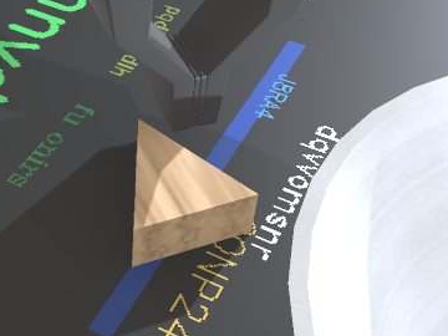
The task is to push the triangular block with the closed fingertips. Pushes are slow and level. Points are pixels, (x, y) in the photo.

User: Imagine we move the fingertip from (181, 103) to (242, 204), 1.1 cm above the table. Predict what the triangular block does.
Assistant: It slides, and turns clockwise by about 20° (seen from above).
